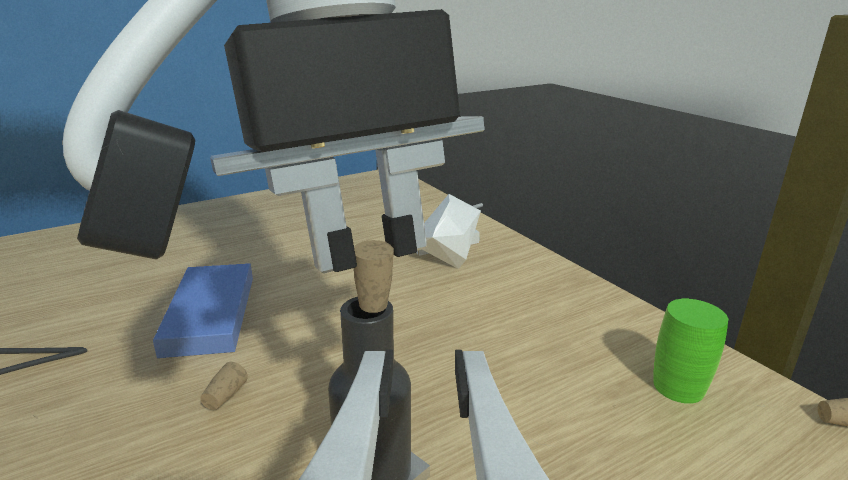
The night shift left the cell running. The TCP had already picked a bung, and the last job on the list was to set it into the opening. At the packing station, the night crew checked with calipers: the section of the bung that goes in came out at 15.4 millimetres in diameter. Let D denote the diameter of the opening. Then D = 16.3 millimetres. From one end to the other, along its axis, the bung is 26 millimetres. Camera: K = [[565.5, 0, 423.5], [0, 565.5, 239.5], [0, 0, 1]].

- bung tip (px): [373, 304]
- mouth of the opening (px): [366, 308]
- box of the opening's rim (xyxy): [347, 298, 385, 318]
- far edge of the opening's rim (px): [366, 298]
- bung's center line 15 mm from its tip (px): [373, 274]
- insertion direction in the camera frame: [-0.01, 0.91, 0.42]
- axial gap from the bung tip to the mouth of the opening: 2.4 mm
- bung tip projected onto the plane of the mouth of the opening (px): [373, 309]
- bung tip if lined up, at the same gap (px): [366, 303]
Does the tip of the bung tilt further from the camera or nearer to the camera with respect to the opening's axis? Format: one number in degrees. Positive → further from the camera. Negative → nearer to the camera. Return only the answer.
3
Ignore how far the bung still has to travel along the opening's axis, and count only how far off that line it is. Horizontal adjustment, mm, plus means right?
-2.8 mm
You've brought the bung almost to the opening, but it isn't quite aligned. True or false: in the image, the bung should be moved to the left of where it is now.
True
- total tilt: 3°
